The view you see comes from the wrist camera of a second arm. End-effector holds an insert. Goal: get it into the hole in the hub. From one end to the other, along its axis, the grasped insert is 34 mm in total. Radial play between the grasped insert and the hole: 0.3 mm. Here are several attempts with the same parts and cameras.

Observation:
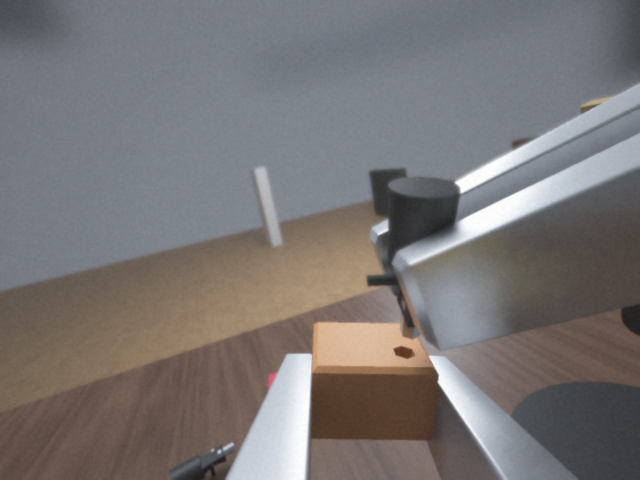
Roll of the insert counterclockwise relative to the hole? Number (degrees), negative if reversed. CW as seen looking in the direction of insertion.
0.9
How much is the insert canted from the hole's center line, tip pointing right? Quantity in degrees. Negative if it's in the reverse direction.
0.0
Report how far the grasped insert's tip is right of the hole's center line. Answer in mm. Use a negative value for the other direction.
1
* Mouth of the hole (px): [404, 352]

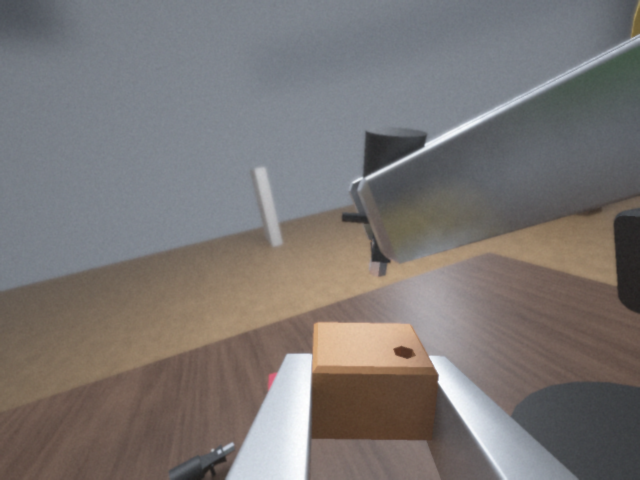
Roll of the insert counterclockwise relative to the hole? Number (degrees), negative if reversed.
-5.8
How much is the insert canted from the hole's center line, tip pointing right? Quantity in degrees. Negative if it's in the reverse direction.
-3.9
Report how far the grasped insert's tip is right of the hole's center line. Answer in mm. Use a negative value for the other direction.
-8
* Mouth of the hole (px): [404, 352]

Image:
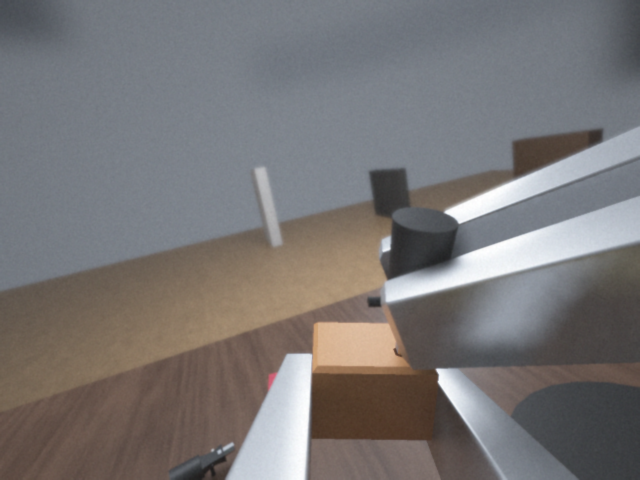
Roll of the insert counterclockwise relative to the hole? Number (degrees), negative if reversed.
2.3
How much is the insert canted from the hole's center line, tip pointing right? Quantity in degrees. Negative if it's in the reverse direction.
-2.6
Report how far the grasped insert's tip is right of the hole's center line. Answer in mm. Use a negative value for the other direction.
0
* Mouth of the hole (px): [404, 352]

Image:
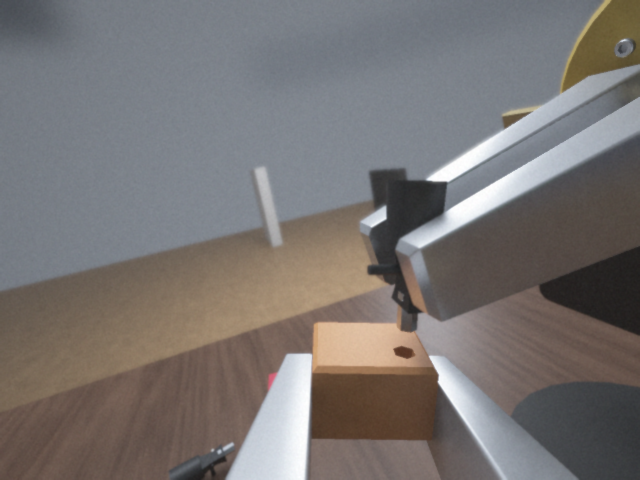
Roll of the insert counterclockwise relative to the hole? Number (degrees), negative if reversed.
9.1
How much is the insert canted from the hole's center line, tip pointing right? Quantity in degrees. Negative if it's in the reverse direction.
1.2
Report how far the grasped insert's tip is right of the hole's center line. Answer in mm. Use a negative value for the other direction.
0
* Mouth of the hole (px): [404, 352]

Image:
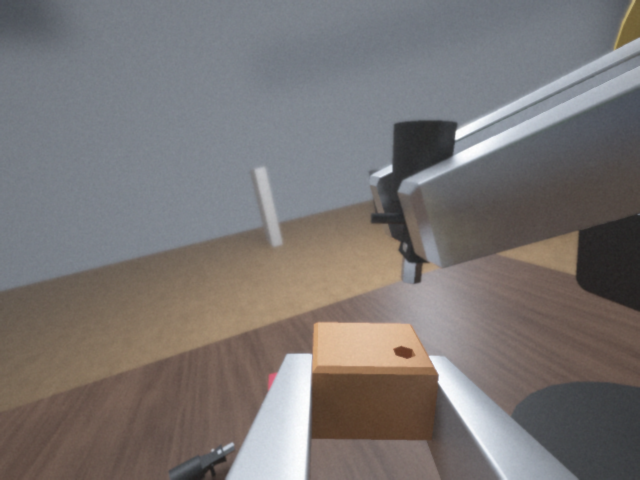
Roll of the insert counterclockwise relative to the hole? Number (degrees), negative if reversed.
0.0
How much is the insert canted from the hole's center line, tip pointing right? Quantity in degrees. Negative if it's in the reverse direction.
-0.1
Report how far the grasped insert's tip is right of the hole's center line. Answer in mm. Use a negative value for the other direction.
0
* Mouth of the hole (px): [404, 352]

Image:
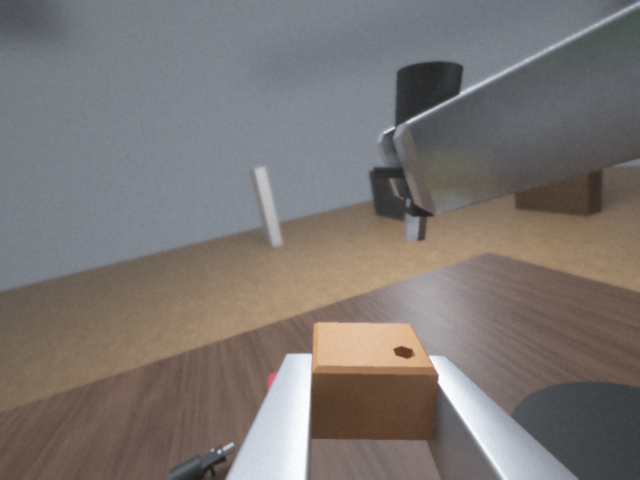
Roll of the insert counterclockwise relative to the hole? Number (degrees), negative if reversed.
0.0
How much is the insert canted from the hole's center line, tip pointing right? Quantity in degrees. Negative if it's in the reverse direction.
0.0
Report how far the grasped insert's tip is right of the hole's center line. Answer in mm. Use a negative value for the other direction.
0
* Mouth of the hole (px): [404, 352]

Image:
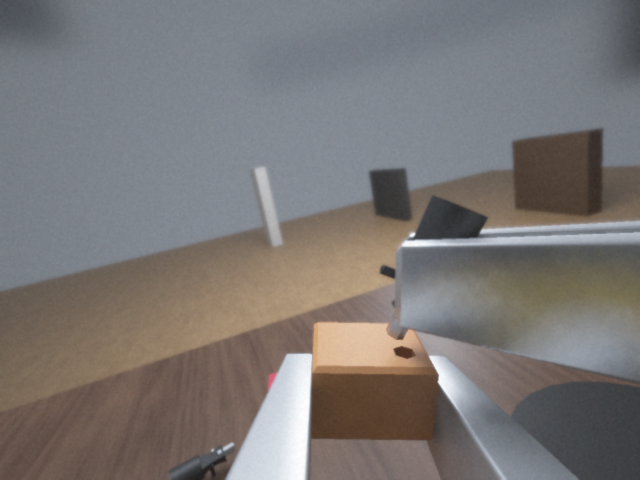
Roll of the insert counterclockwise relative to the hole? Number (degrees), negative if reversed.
0.5
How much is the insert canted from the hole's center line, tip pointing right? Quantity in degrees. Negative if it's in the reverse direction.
-20.1
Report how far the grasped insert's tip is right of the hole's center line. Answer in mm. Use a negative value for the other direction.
-3
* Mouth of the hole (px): [404, 352]

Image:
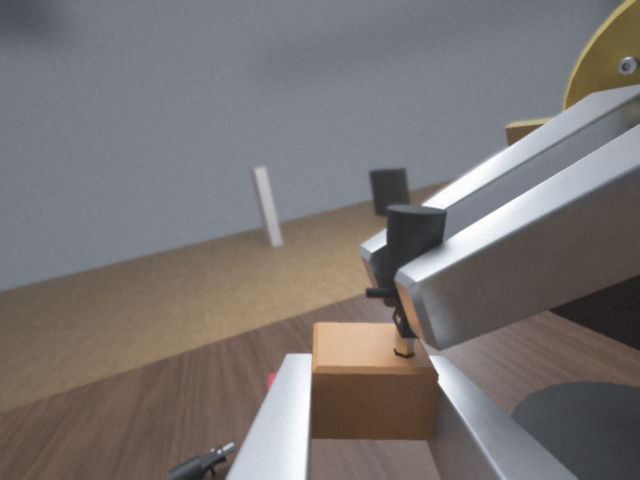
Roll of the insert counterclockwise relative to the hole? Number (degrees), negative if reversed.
0.0
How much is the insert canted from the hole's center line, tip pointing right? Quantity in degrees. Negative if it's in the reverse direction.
-0.1
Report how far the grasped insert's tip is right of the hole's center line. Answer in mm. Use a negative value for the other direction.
0
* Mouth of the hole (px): [404, 352]
